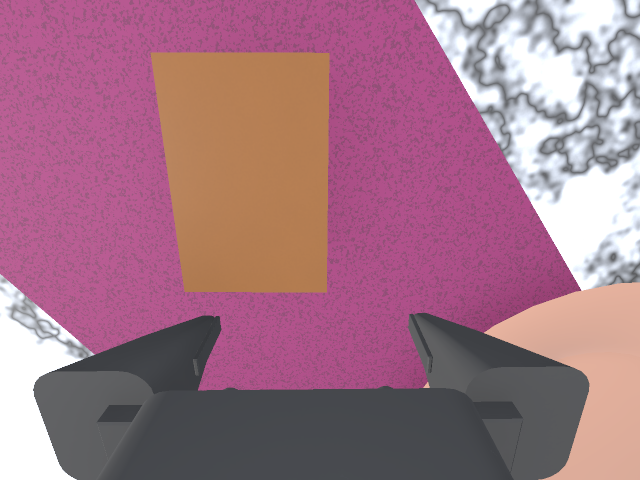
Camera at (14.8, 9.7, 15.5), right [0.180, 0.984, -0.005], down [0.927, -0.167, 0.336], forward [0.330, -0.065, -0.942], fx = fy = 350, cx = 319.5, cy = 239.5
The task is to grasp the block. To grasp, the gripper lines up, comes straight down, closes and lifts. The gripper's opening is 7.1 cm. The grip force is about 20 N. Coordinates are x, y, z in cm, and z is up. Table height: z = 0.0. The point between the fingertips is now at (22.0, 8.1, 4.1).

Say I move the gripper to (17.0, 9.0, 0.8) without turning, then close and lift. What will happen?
A finger hits the block on the way in.

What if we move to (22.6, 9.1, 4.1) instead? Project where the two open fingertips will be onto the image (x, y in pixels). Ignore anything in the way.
(249, 330) and (435, 328)

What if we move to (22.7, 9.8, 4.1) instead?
(269, 330) and (456, 328)

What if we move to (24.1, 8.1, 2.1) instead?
(245, 337) and (402, 335)

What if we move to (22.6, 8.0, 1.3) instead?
(239, 298) and (394, 296)

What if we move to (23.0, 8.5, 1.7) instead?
(249, 311) and (407, 309)
